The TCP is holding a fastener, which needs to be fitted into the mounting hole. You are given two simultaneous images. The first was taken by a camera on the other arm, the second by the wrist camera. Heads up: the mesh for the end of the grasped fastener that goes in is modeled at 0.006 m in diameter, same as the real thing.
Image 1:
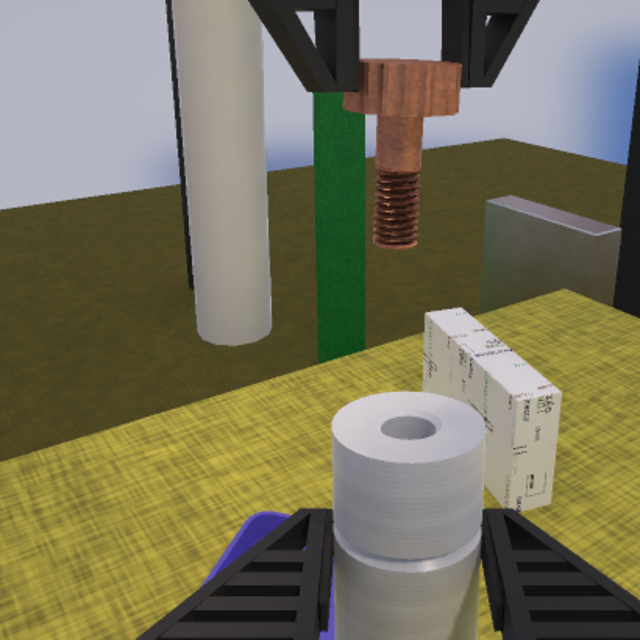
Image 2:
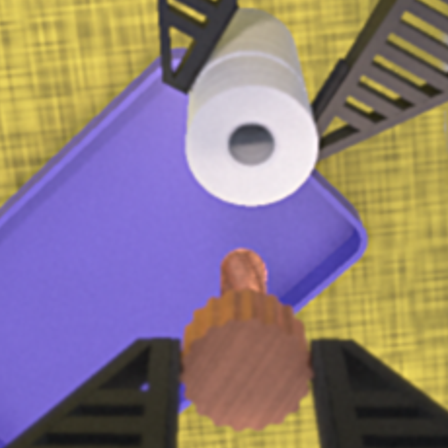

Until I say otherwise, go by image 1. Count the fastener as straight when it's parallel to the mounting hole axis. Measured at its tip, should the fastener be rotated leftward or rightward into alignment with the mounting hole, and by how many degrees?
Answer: Rightward, 2°
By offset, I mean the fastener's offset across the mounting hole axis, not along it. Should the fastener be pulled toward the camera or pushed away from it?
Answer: pulled
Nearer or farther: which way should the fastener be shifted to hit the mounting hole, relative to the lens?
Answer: Nearer
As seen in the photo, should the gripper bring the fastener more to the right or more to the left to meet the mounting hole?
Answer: It should bring it more to the right.
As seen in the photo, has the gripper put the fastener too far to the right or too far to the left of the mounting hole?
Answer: It has put it too far to the left.
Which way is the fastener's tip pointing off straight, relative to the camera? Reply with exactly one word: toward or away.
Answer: away
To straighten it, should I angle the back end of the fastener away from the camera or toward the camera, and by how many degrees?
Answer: Away from the camera, 2 degrees
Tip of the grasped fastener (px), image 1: (394, 243)
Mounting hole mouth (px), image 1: (408, 423)
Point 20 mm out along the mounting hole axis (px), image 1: (410, 275)
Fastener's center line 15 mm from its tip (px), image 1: (399, 128)
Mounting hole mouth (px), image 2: (251, 146)
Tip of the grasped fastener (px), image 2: (242, 267)
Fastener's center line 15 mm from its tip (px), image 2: (244, 333)
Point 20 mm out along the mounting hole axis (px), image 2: (257, 212)
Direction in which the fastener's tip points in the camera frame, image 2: [0.03, -0.28, 0.96]
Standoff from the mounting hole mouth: 22.4 mm
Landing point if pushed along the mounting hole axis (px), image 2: (238, 186)
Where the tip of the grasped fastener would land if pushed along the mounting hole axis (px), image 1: (393, 401)
